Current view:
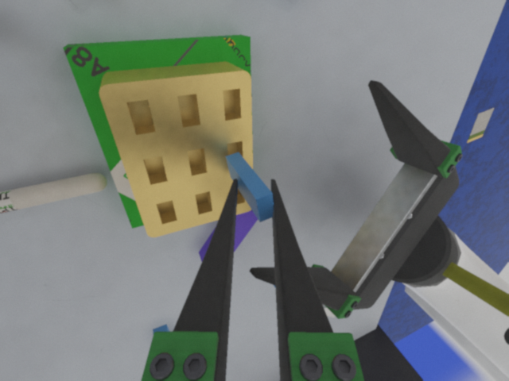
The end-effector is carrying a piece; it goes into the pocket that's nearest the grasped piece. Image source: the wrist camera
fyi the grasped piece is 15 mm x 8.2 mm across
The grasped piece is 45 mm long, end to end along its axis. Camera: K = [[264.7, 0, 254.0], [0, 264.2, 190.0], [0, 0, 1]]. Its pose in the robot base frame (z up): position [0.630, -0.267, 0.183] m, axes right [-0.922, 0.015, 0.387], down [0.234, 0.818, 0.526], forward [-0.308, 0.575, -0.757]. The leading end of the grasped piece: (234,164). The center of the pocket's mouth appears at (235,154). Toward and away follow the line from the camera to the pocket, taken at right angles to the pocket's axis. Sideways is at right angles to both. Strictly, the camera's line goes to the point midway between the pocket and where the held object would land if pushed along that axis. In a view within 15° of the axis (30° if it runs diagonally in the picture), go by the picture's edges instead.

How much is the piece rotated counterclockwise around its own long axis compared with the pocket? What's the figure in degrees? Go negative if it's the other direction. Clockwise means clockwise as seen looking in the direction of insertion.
+8
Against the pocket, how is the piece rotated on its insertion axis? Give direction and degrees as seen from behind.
Anticlockwise 8°
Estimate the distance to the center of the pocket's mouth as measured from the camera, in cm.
16.3 cm
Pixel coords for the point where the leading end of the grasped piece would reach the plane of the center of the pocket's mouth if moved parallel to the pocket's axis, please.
(232,161)
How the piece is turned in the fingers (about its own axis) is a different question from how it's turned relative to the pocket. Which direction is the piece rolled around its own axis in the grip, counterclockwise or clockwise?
counterclockwise
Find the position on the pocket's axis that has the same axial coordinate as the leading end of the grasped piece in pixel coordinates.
(237,157)
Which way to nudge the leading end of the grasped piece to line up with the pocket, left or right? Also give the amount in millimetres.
4.3 mm right
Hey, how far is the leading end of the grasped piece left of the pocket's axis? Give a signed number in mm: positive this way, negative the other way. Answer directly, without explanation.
+4.3
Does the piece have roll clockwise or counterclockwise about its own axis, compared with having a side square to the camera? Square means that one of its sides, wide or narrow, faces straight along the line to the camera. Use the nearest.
clockwise
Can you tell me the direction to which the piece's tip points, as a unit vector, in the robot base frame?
[0.00, 0.00, -1.00]
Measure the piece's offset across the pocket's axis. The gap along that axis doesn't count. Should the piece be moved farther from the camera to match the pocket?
No
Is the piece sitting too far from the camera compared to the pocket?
Yes
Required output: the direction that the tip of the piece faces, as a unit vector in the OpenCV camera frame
[-0.39, -0.53, 0.76]
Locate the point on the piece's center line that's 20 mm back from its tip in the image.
(246,181)
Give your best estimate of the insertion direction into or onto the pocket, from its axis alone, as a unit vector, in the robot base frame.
[0.00, 0.00, -1.00]
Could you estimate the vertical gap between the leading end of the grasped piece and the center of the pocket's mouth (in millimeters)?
4.0
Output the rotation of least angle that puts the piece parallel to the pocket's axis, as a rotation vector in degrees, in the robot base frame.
[0, 0, 0]
